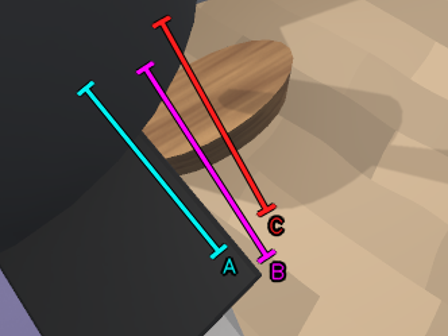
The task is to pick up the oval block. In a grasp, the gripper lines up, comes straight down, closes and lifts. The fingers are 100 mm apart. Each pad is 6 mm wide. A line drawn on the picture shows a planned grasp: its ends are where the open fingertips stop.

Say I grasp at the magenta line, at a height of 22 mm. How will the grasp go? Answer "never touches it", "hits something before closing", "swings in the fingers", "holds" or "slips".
holds
